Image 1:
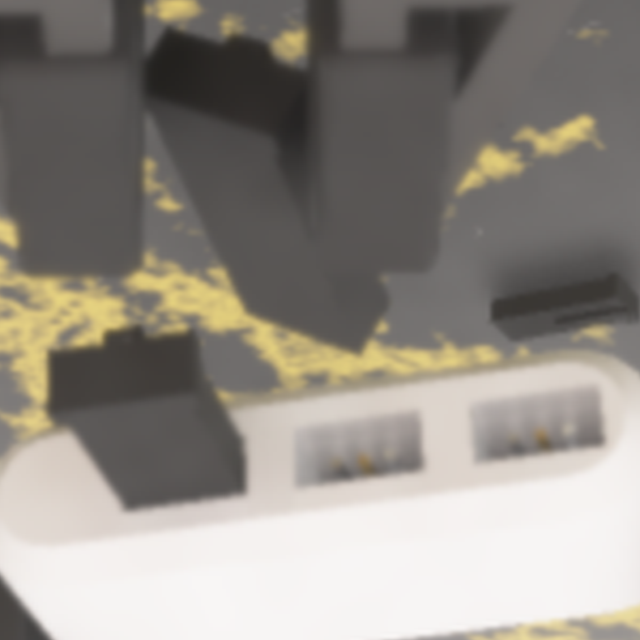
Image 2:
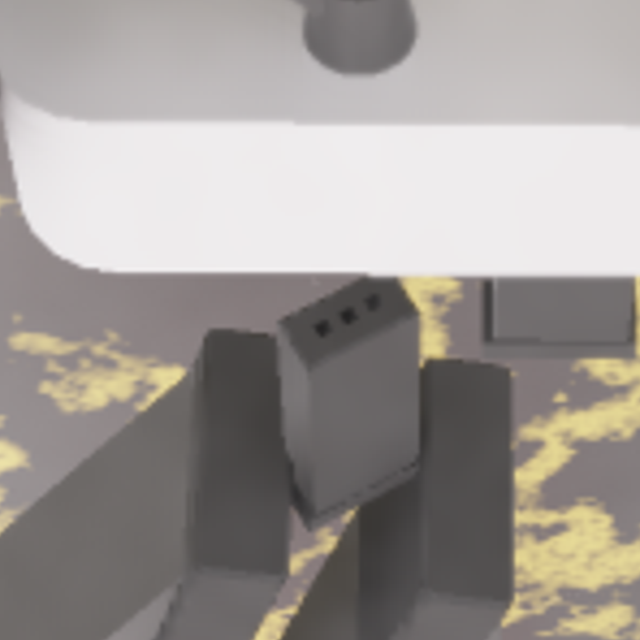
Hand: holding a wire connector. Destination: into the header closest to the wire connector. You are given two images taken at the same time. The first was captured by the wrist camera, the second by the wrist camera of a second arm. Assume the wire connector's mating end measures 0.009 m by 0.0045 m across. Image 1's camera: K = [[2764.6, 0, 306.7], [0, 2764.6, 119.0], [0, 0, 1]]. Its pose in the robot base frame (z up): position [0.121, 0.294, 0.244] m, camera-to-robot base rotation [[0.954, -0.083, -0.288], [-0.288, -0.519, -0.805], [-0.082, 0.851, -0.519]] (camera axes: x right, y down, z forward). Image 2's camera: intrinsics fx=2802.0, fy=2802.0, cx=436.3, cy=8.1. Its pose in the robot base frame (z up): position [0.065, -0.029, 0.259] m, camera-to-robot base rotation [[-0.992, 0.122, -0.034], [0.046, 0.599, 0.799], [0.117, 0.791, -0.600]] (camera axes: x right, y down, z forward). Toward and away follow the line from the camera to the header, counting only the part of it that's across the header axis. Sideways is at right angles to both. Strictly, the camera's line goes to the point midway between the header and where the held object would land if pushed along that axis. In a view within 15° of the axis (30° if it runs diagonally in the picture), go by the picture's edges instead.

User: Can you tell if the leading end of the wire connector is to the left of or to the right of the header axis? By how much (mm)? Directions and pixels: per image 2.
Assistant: Left, 1.3 mm

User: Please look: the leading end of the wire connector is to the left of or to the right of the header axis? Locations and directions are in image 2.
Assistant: Left

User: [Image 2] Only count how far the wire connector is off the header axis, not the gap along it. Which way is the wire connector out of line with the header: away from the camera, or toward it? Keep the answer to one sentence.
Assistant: It is out of line away from the camera.

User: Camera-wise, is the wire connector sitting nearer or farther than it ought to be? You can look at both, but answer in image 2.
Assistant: farther

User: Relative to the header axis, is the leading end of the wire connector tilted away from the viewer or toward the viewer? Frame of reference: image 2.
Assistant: Toward

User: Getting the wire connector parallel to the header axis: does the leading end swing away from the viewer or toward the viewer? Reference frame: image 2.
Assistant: Away

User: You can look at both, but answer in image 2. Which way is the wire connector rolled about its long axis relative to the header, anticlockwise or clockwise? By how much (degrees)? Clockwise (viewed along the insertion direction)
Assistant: Clockwise, 31°

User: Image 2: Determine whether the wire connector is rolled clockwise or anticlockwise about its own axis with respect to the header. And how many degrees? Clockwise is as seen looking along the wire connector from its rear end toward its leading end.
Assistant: Clockwise, 31°

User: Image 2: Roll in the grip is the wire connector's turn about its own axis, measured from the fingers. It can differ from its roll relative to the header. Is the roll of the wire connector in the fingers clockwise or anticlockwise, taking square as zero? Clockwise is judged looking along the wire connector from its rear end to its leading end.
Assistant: Clockwise
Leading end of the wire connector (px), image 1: (319, 311)
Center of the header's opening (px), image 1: (358, 449)
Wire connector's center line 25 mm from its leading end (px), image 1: (224, 95)
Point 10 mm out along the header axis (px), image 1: (325, 385)
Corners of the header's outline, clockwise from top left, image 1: (293, 427), (420, 409), (424, 471), (295, 489)
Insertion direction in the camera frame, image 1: [0.24, 0.54, 0.81]
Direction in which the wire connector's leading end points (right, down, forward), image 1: [0.23, 0.58, 0.78]
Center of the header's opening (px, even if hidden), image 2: (364, 200)
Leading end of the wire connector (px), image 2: (348, 315)
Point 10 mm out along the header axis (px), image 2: (366, 280)
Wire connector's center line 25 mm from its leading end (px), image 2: (352, 466)
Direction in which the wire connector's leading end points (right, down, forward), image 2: [0.01, -0.55, -0.83]
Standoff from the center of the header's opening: 17.4 mm
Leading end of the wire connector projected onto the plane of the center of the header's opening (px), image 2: (343, 180)
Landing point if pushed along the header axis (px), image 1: (375, 427)
